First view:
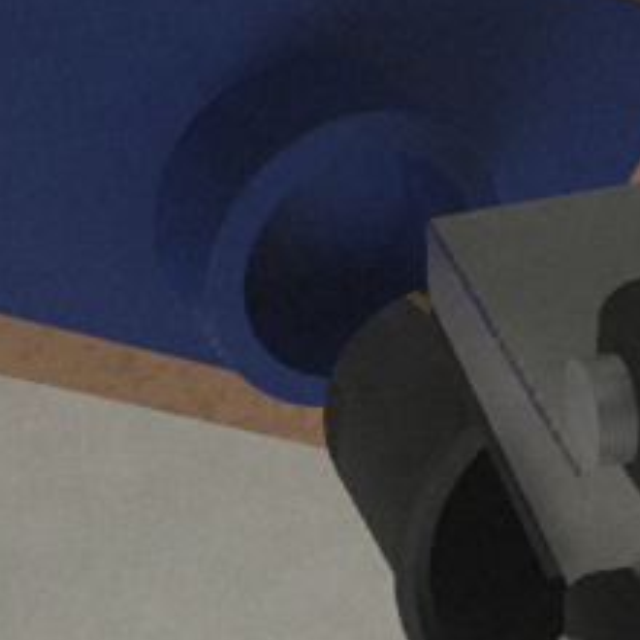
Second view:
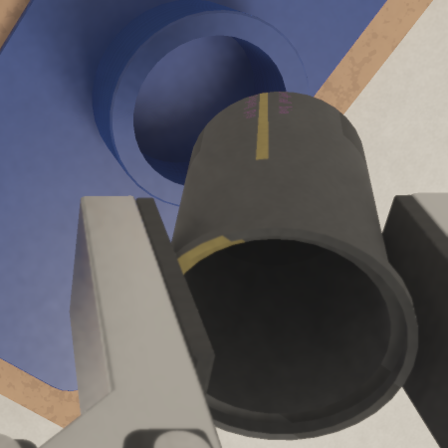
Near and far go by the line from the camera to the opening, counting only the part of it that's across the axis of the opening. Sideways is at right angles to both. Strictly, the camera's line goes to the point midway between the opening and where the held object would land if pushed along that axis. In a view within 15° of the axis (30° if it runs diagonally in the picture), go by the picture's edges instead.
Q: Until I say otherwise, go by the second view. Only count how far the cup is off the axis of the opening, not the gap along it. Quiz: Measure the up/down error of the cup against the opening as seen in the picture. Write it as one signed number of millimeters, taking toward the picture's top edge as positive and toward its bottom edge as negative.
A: -3 mm
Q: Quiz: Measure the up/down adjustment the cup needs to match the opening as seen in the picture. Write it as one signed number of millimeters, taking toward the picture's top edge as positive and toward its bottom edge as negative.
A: +3 mm
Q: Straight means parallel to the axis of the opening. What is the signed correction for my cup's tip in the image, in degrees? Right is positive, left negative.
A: -18°
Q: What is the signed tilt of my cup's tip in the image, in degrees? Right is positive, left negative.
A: 18°
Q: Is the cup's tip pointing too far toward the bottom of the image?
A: No
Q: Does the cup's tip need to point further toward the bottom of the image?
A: Yes
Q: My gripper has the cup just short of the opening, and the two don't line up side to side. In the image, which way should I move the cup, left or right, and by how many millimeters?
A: Left, 2 mm
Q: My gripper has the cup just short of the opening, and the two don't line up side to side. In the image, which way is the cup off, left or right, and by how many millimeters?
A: Right, 2 mm
